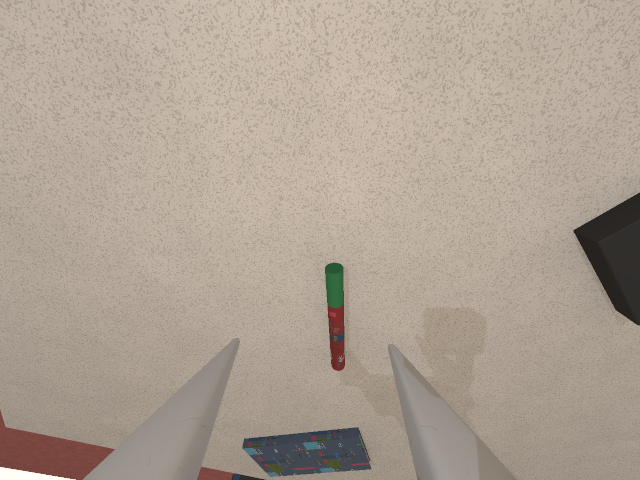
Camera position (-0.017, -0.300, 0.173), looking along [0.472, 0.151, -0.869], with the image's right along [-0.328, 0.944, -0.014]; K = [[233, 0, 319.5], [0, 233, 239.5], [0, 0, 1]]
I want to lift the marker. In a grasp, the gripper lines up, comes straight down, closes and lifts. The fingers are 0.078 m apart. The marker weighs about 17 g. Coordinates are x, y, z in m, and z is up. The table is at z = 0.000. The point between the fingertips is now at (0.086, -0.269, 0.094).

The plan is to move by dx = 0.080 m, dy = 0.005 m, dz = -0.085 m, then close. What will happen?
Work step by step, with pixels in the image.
Open fingertips: (257, 316) and (335, 319)
Their height above the table: 0.009 m
Way in: a finger hits the marker at (336, 323).
Answer: A finger hits the marker on the way in.

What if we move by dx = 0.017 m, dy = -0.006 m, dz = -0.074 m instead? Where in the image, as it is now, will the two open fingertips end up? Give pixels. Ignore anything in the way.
(256, 273) and (350, 277)

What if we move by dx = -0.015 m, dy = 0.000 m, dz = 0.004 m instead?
(242, 328) and (404, 335)
